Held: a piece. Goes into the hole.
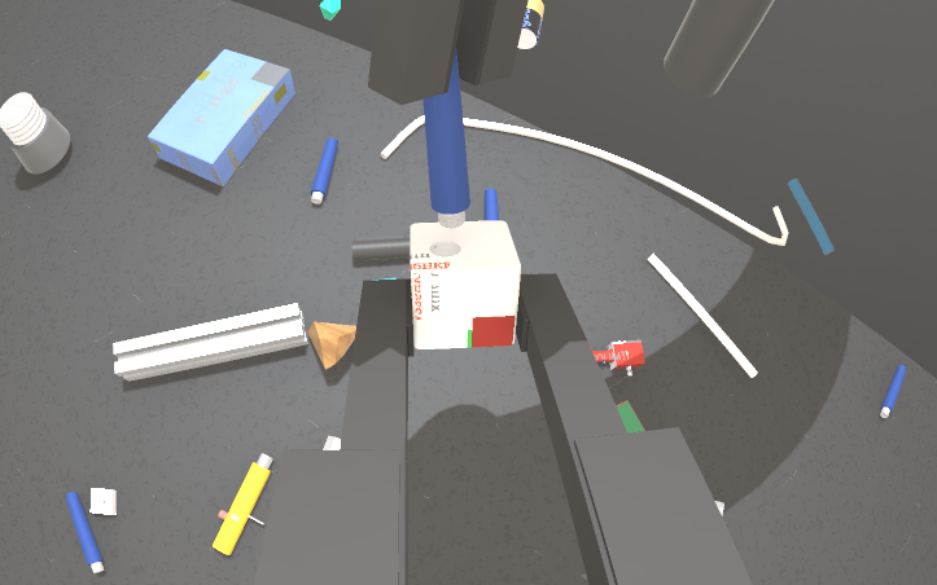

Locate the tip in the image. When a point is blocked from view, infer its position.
(451, 220)
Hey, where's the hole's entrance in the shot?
(445, 248)
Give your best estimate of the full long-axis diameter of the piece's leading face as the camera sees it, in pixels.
27
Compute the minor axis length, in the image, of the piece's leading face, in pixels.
15
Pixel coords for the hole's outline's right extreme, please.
(460, 248)
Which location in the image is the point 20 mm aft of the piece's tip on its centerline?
(446, 157)
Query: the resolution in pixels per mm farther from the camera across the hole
1.8
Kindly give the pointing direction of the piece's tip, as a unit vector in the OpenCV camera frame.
[0.10, 0.76, 0.65]
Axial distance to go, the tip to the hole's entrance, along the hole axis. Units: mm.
5.5 mm
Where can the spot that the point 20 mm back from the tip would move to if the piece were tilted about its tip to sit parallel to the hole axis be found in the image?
(451, 152)
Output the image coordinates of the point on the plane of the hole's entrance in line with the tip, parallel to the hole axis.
(452, 238)
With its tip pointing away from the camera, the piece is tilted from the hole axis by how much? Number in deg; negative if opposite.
8
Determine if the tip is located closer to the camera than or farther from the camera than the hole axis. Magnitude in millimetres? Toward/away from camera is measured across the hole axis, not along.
6.0 mm farther
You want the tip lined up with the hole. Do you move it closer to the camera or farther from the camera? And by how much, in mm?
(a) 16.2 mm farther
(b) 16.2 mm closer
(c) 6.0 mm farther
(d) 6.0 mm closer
d
